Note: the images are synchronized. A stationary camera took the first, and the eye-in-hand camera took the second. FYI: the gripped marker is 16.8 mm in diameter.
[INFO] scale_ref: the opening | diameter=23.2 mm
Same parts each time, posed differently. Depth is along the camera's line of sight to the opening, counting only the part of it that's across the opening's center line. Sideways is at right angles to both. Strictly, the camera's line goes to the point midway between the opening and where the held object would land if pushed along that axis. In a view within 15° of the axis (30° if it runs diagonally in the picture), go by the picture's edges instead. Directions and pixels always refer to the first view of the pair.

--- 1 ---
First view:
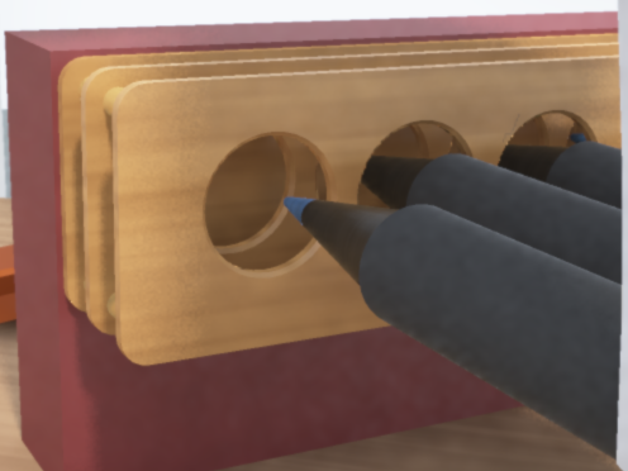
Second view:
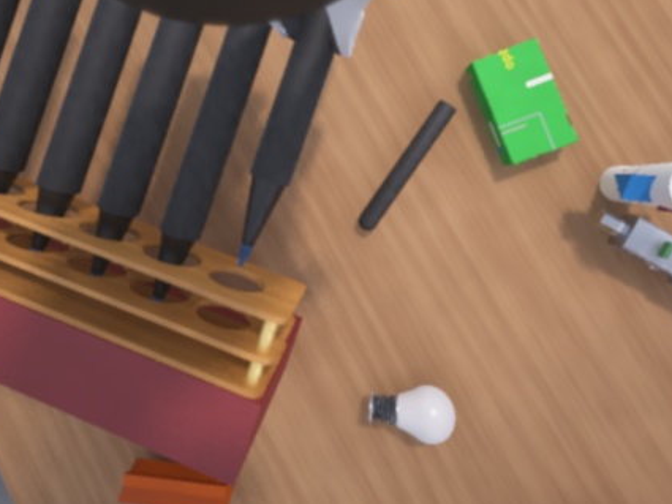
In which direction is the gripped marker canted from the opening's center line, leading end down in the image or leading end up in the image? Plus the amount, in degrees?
0°
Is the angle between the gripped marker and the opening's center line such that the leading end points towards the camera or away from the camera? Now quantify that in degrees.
0°
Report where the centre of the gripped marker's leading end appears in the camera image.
[288, 201]

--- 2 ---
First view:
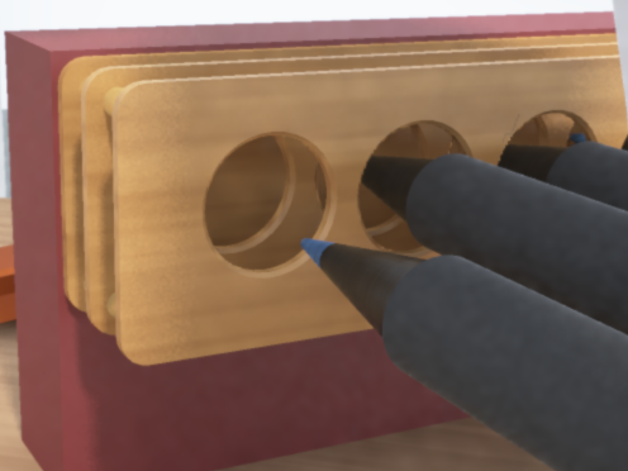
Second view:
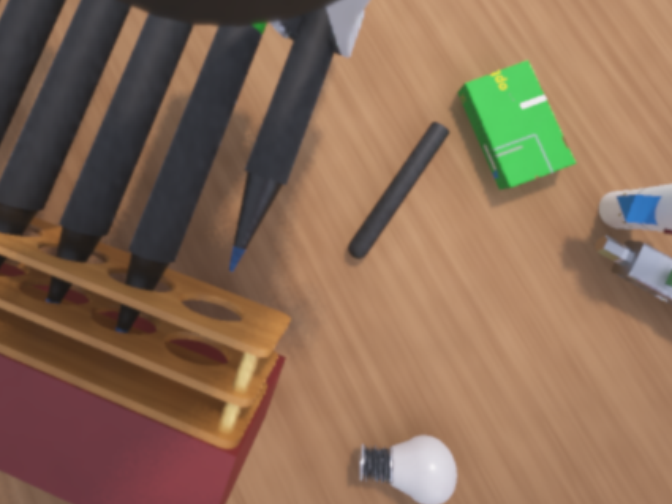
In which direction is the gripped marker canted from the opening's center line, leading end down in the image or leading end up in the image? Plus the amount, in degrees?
0°
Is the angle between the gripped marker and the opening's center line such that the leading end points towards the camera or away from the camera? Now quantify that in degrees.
0°
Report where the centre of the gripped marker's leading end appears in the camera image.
[305, 243]

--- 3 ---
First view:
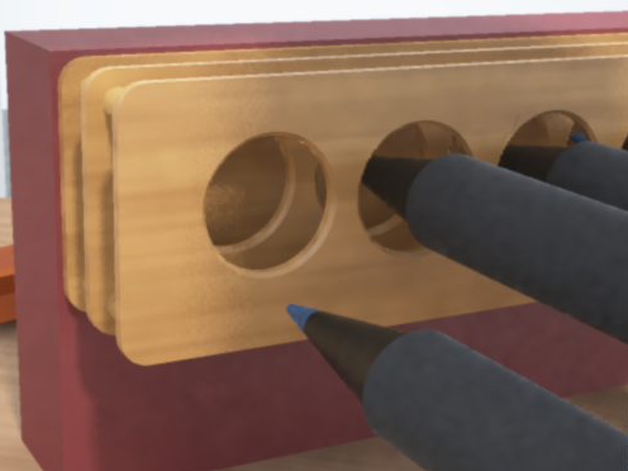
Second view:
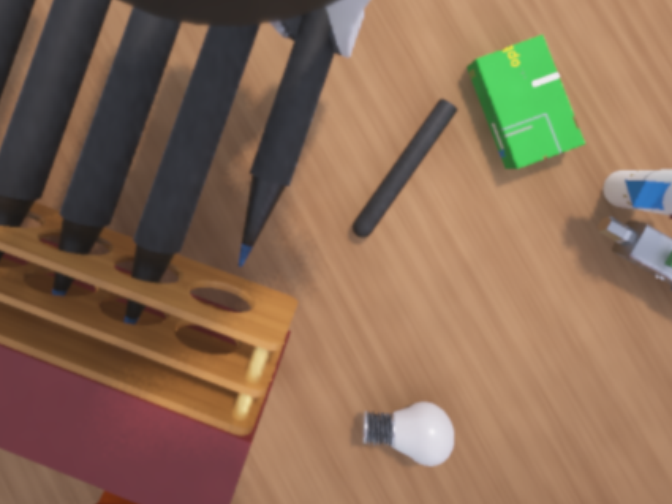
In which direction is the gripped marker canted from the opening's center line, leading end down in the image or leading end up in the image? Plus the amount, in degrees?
down, 1°
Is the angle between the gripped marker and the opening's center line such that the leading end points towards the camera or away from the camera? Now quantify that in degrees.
0°
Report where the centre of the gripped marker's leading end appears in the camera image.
[290, 308]

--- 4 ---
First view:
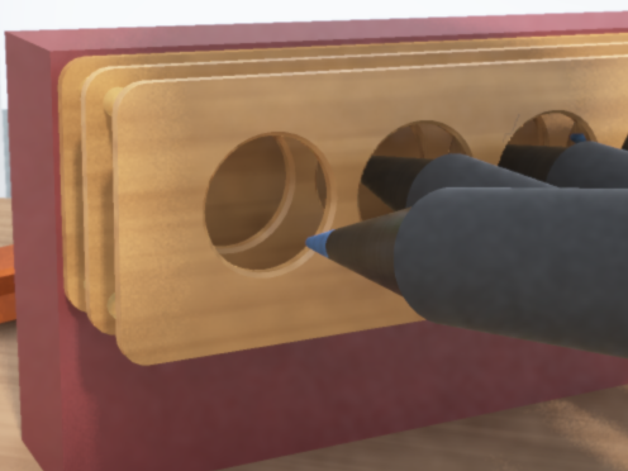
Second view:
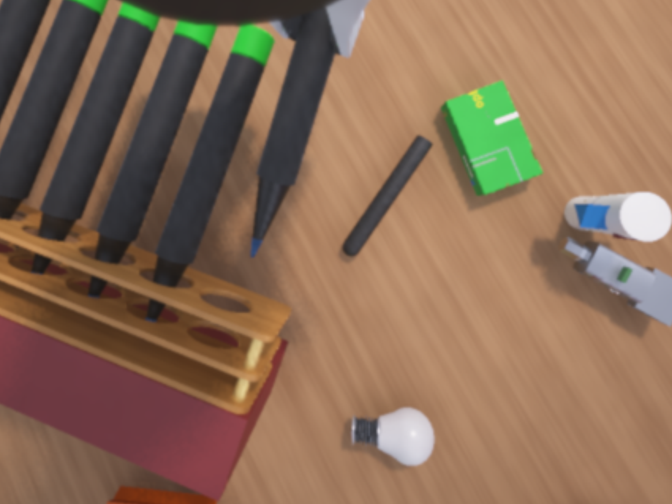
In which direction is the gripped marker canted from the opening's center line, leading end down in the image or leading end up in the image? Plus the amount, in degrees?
down, 11°
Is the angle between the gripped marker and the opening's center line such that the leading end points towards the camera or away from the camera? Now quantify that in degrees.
away, 6°
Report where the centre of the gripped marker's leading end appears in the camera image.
[310, 242]
